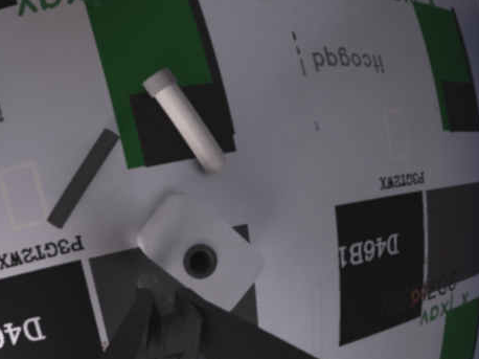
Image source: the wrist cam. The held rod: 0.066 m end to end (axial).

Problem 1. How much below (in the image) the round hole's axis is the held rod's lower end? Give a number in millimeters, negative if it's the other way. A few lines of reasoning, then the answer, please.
Leading end at (147, 282), round hole at (200, 261)
Gap along the axis ≈ 2.0 mm
Pushed straight in, it lands at (146, 281)
Its miss has a component of 20.4 px toward the bottom of the picture
Scale that way ≈ 1.73 px/mm
Offset = 20.4 / 1.73 = 11.8 mm
Final answer: 11.8

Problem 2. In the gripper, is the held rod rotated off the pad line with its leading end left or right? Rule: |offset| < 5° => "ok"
ok
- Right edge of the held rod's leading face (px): (156, 282)
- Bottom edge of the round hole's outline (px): (200, 272)
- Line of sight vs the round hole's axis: 20°
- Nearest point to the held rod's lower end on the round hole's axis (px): (201, 262)
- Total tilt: 0°
